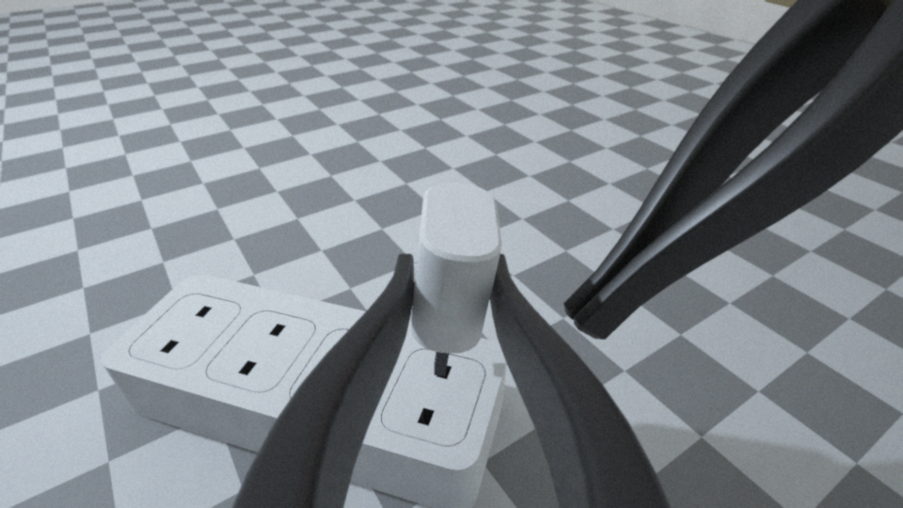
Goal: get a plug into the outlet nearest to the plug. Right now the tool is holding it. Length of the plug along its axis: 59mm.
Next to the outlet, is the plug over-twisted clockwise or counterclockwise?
counterclockwise
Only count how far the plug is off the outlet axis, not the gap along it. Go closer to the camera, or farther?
Closer.
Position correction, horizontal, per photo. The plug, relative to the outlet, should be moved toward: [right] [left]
Left
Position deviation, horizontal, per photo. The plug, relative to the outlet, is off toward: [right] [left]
Right
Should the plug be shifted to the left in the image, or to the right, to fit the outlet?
It should be shifted to the left.
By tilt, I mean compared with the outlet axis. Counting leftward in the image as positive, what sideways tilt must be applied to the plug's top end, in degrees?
7°
